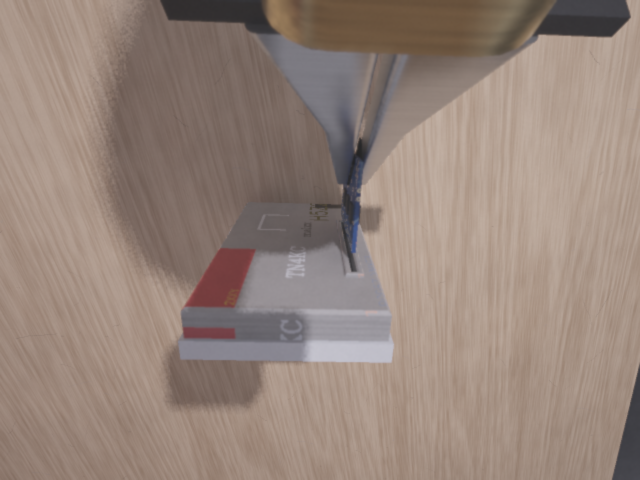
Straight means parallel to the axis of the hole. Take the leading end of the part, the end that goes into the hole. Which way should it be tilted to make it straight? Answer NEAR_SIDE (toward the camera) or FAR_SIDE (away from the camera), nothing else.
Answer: FAR_SIDE
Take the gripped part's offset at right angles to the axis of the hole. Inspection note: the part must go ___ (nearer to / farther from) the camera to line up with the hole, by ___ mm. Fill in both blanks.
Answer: Nearer to, 6 mm
